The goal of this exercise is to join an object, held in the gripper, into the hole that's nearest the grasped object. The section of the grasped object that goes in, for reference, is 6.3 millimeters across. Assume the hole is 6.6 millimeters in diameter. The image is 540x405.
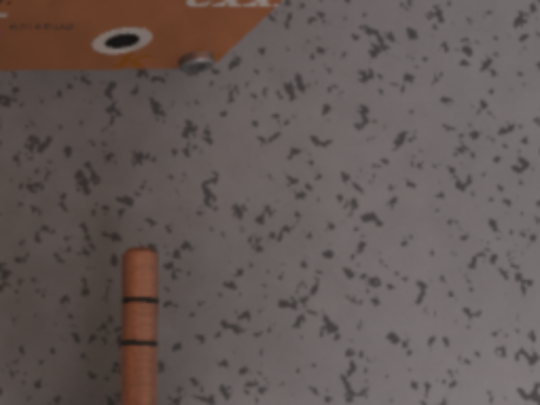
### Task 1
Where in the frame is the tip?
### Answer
[140, 249]
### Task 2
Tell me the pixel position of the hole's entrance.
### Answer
[122, 41]
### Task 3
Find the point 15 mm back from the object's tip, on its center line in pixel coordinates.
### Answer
[139, 332]
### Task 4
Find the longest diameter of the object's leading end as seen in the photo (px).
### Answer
25
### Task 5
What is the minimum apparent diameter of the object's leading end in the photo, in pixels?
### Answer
4
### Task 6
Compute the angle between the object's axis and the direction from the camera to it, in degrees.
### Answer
79.8
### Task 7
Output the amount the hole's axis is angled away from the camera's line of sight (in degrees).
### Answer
66.4
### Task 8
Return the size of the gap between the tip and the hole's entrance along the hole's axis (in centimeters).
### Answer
3.99
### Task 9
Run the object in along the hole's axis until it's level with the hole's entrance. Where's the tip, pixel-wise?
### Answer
[123, 38]
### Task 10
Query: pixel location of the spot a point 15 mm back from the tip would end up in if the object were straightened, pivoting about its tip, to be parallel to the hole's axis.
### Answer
[147, 332]
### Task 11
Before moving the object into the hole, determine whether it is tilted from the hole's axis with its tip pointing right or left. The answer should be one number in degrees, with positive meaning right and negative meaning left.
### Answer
4.9
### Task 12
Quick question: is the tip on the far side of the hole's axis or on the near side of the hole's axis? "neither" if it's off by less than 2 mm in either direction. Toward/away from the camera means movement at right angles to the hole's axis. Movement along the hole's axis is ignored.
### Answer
neither
